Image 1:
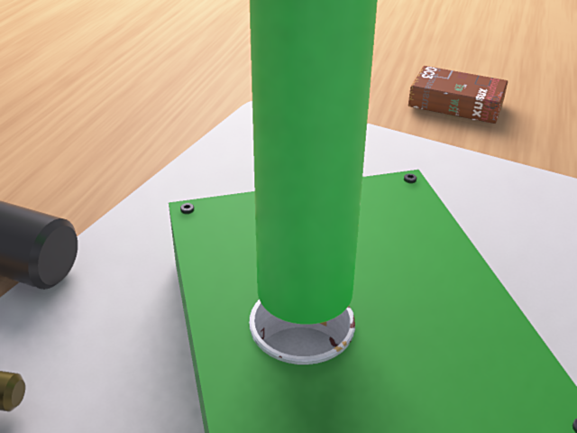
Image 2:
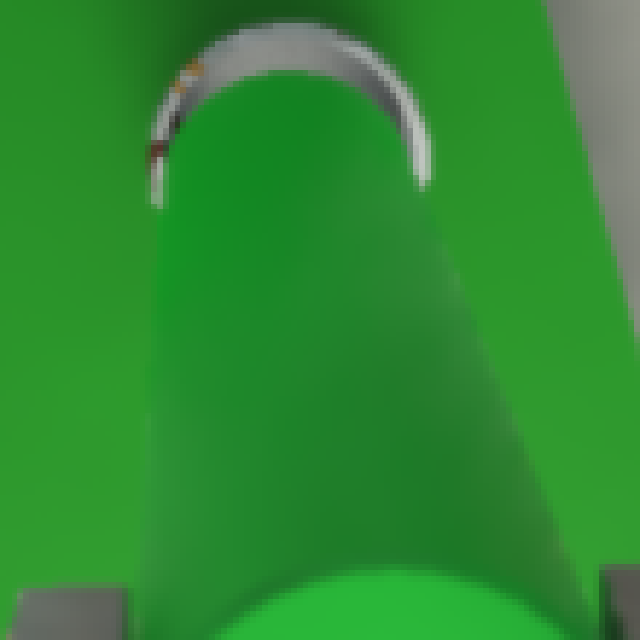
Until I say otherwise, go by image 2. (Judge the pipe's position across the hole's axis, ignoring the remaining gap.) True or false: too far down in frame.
True
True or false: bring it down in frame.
False
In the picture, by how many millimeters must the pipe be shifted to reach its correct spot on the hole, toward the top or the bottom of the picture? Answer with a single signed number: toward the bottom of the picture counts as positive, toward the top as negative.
-1.1 mm
